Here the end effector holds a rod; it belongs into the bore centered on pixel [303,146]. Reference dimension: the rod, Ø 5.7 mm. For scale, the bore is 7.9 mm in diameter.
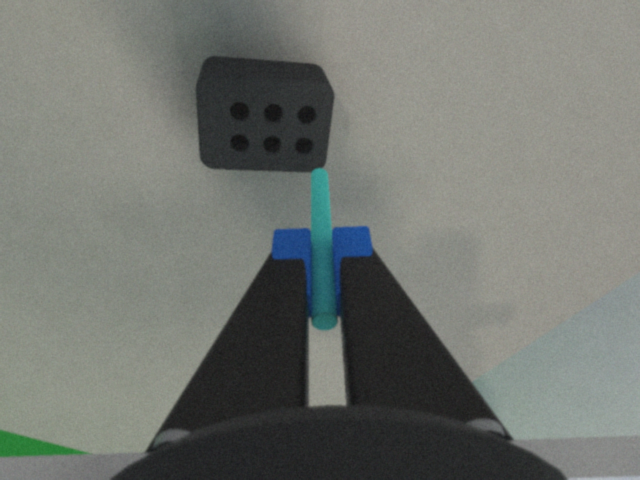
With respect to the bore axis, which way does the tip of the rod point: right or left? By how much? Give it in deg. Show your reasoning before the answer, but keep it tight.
Tip at (319, 175)
50 mm back along its center line: (323, 276)
If it were straight, that would be at (346, 274)
The difference has a component of 23.4 px left
At about 4.18 px/mm, that's 23.4 / 4.18 = 5.6 mm
Its tail end leans asin(5.6 / 50) = 6° that way, so its tip points right
Answer: right, 6°
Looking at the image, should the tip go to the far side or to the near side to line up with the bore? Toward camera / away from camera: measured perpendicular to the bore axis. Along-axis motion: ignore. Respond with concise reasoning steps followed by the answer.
Tip at (319, 175), bore at (303, 146)
Gap along the axis ≈ 51.9 mm
Pushed straight in, it lands at (303, 117)
Its miss has a component of 27.8 px to the near side
Scale that way ≈ 2.18 px/mm
Offset = 27.8 / 2.18 = 12.8 mm
Answer: far side
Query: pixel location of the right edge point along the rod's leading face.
(327, 173)
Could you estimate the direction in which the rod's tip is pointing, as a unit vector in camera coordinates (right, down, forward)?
[-0.02, -0.60, 0.80]
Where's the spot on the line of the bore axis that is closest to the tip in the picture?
(319, 209)
